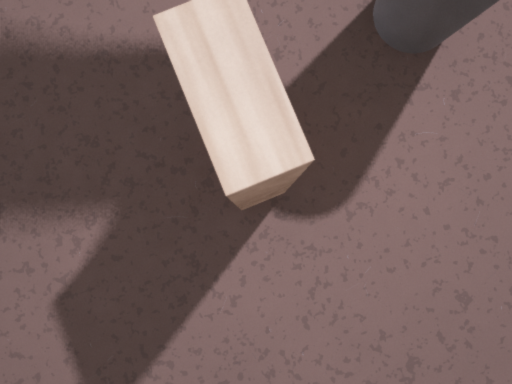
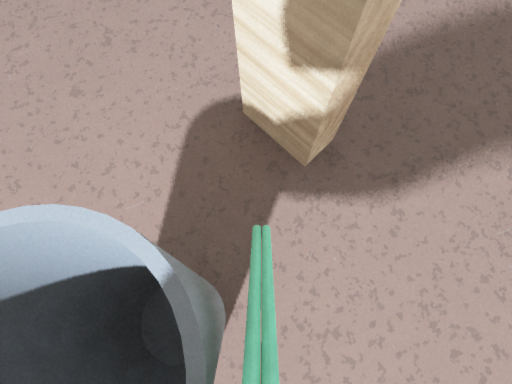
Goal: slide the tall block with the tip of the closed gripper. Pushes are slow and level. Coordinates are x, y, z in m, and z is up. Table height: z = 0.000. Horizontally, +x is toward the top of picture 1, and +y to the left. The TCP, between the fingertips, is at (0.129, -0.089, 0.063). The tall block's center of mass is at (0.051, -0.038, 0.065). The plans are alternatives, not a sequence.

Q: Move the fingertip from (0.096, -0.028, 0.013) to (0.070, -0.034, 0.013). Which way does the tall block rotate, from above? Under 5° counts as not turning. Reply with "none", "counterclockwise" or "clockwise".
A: none

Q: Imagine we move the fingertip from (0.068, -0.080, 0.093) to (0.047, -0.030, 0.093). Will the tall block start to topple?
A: Yes

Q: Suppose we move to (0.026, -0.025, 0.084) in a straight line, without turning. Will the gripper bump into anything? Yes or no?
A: Yes

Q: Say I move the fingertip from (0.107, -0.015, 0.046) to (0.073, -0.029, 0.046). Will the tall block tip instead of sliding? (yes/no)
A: no

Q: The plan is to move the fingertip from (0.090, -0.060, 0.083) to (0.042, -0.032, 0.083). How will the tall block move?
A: It starts to tip over.
